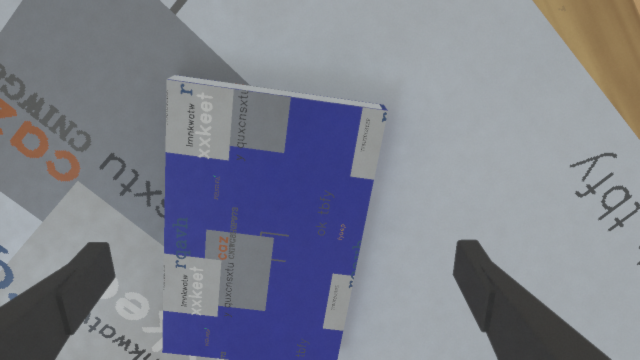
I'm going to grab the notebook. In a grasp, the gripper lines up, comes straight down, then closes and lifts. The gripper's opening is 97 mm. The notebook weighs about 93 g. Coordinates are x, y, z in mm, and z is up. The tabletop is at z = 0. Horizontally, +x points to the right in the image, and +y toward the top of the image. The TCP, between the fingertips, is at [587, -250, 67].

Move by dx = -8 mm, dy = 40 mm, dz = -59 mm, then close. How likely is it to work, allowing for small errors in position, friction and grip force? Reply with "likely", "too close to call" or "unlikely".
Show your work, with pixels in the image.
Open fingertips: [138, 82] and [398, 81]
Their height above the table: 8 mm
Way in: clear.
The fingers overlap it by 3 mm from their tips.
They meet a corner or a slope.
That's too steep for friction to hold.
Answer: unlikely
